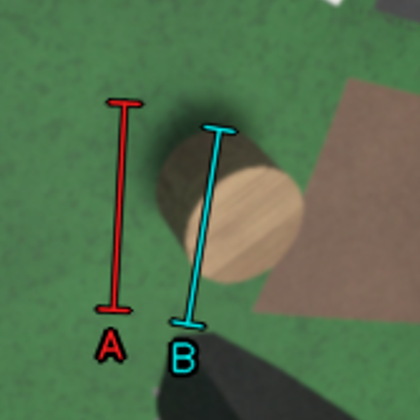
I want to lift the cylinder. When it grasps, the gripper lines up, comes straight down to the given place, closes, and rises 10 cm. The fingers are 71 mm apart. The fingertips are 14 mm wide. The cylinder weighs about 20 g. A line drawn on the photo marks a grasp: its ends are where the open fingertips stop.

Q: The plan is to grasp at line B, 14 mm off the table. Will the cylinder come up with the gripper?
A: Yes.
